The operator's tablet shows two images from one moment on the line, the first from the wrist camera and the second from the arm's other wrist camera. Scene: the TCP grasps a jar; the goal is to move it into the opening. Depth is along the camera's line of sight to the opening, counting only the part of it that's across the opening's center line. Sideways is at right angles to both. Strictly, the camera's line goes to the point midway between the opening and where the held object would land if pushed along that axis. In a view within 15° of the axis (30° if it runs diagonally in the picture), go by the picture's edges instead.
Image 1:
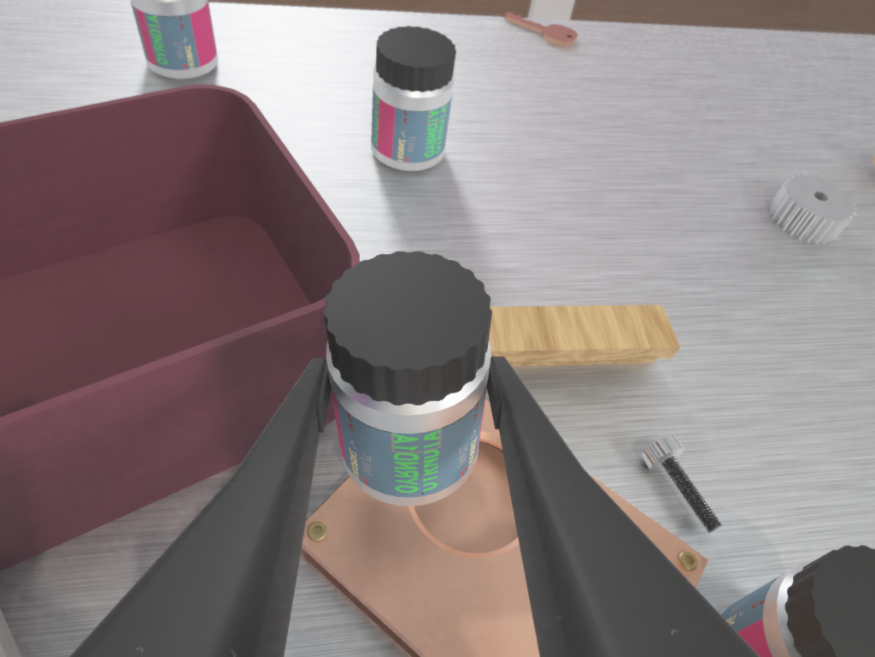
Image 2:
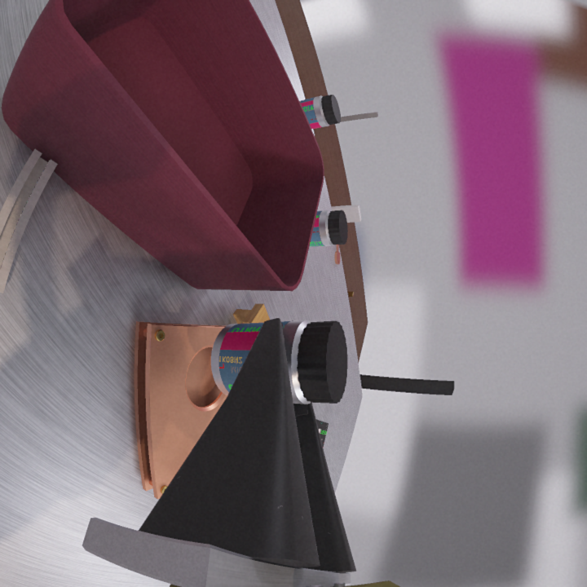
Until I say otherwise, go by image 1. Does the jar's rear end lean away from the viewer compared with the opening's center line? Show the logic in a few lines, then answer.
If it were straight, the jar would be seen about 28° from end-on
It's seen about 32° from end-on
Its rear end leans 32 - 28 = 4° away from the viewer, so its leading end points toward the viewer
So: yes

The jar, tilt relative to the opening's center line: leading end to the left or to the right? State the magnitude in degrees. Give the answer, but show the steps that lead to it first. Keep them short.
Leading end at (410, 446)
50 mm back along its center line: (408, 327)
If it were straight, that would be at (426, 341)
The difference has a component of 22.1 px to the left
At about 4.41 px/mm, that's 22.1 / 4.41 = 5.0 mm
Its rear end leans asin(5.0 / 50) = 6° that way, so its leading end points to the right
So: right, 6°

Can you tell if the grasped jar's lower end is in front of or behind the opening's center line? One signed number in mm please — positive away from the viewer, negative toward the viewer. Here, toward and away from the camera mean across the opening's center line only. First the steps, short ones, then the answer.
Image 1: leading end at (410, 446), opening at (473, 489)
Image 2: leading end at (232, 360), opening at (210, 378)
Let g be the gap along the axis, d the offset away from image 1's camera, and s the offset to the right in image 1
s ≈ -21.8 mm
In image 1 it looks 4.4 mm out along the axis: 0.44 g + 0.89 d + 0.11 s = 4.4
In image 2 it looks 9.0 mm out along the axis: 0.77 g + 0.48 d + 0.43 s = 9.0
Solving: g = 27.6 mm, d = -6.0 mm
So: -6.0
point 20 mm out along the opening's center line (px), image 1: (483, 461)
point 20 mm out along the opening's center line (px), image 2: (235, 384)
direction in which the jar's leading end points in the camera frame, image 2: [-0.91, 0.09, 0.40]
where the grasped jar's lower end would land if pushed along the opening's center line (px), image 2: (195, 352)
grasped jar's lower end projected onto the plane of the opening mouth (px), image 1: (403, 487)
